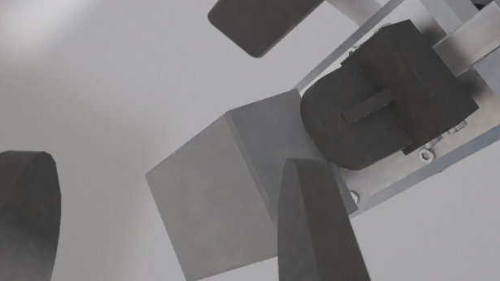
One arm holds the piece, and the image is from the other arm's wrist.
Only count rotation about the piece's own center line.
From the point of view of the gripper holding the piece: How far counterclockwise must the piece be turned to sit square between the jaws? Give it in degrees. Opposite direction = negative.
-6
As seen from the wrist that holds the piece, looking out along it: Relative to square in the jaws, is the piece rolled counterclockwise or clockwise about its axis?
counterclockwise
